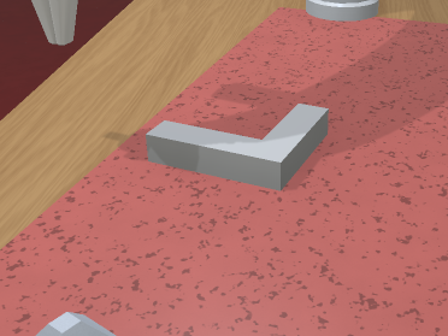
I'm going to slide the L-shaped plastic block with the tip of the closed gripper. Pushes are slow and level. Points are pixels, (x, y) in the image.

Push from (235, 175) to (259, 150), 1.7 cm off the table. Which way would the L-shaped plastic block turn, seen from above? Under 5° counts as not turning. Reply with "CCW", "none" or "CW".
CCW
